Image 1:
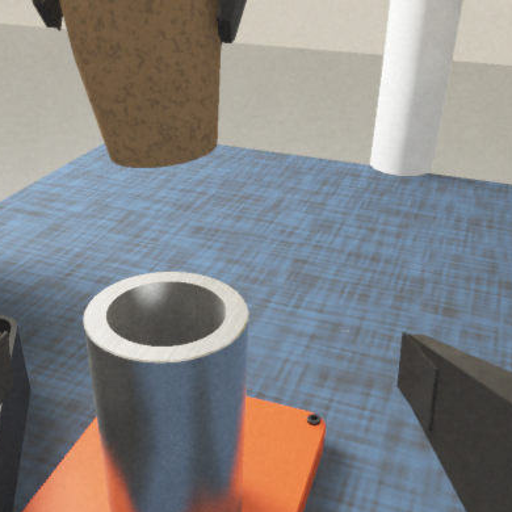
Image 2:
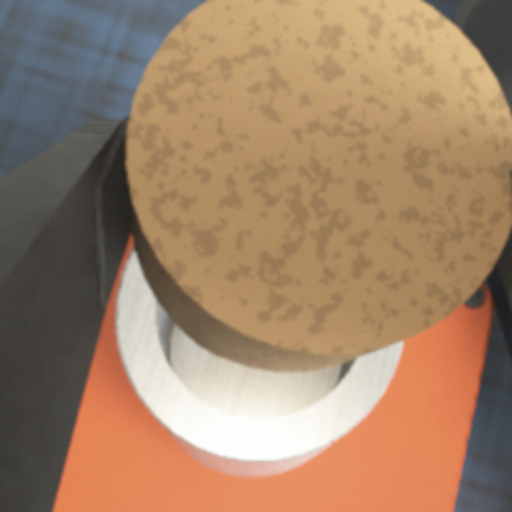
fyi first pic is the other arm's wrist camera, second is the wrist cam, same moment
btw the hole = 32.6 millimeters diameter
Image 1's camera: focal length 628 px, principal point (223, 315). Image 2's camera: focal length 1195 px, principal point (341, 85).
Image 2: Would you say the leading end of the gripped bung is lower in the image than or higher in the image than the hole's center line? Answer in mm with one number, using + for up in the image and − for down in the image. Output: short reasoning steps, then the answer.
Leading end at (261, 256), hole at (262, 309)
Gap along the axis ≈ 44.8 mm
Pushed straight in, it lands at (255, 315)
Its miss has a component of 5.7 px down in the image
Scale that way ≈ 6.54 px/mm
Offset = 5.7 / 6.54 = 0.9 mm
Final answer: -0.9
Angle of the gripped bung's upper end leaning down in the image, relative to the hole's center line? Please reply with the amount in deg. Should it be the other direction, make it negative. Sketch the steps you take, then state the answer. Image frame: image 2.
Leading end at (261, 256)
30 mm back along its center line: (301, 193)
If it were straight, that would be at (267, 192)
The difference has a component of 0.2 px up in the image
At about 10.22 px/mm, that's 0.2 / 10.22 = 0.0 mm
Its upper end leans asin(0.0 / 30) = 0° that way
Final answer: 0
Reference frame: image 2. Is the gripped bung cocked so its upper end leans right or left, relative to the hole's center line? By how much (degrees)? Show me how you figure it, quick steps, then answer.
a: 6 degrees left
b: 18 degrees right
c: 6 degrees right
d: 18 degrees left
Leading end at (261, 256)
30 mm back along its center line: (301, 193)
If it were straight, that would be at (267, 192)
The difference has a component of 33.9 px right
At about 10.52 px/mm, that's 33.9 / 10.52 = 3.2 mm
Its upper end leans asin(3.2 / 30) = 6° that way, so its leading end points left
Final answer: c
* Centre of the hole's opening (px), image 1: (166, 311)
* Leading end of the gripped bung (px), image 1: (163, 149)
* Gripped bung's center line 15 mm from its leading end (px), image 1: (153, 82)
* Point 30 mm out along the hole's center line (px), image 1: (161, 209)
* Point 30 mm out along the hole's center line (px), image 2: (267, 273)
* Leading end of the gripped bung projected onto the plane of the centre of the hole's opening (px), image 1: (171, 309)
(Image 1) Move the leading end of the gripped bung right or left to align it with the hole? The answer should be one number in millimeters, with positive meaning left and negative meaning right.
1.3
